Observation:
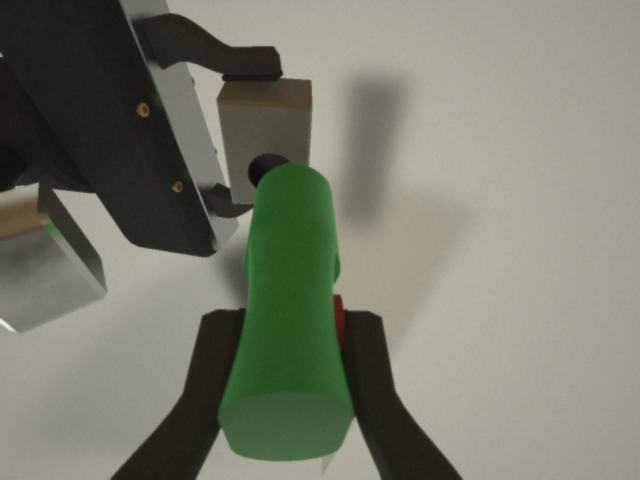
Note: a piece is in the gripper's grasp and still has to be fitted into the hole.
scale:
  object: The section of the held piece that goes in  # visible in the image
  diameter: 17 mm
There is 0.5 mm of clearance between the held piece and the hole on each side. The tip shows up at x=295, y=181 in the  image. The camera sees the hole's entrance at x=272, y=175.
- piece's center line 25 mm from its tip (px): x=293, y=226
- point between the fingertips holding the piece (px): x=293, y=315
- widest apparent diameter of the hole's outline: 47 px
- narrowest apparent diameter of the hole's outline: 38 px
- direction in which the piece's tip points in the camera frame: [-0.04, -0.68, 0.73]
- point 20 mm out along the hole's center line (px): x=267, y=207
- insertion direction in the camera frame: [-0.03, -0.71, 0.70]
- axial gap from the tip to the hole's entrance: 9.5 mm
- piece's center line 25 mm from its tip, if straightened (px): x=293, y=229
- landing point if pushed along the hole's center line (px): x=295, y=167
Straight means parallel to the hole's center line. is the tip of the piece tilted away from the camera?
yes
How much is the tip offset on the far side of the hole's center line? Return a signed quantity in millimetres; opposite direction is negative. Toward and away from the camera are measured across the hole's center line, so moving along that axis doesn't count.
-4.6
